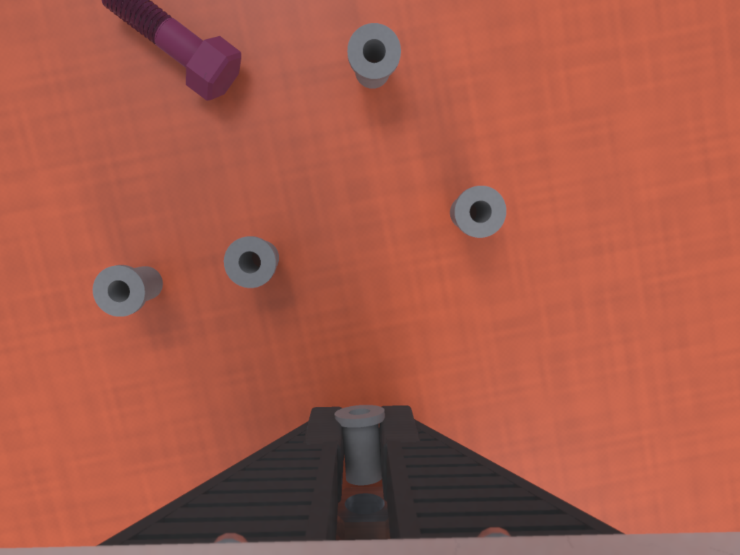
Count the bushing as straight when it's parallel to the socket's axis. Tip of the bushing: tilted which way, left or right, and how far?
3° to the right

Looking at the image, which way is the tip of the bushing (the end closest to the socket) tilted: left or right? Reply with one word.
right

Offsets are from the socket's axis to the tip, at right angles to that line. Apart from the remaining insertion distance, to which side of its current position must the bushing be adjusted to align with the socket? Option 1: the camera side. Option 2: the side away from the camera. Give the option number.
1

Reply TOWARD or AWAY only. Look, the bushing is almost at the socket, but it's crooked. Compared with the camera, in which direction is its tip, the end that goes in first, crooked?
TOWARD

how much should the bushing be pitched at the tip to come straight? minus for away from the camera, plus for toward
-5°
